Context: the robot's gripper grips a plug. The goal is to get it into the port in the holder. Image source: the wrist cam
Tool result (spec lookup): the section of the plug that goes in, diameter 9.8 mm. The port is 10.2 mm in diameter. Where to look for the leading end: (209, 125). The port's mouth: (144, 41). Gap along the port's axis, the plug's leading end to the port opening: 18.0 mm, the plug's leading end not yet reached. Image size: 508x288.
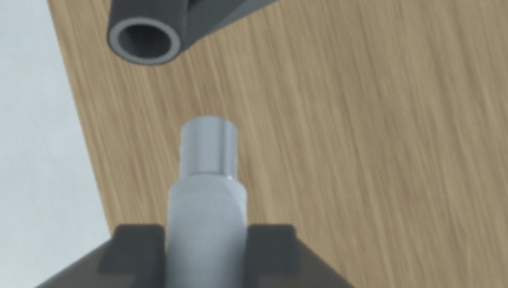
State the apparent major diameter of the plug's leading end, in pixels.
39
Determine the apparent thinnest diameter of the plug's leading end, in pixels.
22
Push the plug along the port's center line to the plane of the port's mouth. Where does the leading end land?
(215, 45)
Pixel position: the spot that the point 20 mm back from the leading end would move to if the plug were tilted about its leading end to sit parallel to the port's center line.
(202, 225)
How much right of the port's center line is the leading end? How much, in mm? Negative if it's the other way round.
13.1
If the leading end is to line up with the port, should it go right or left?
Left
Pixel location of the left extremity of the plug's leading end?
(190, 124)
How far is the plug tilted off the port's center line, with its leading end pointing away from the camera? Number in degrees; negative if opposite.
0
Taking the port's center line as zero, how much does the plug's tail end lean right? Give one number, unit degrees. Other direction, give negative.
2
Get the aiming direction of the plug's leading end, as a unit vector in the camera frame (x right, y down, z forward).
[0.01, -0.88, 0.48]
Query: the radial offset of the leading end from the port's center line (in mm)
13.1
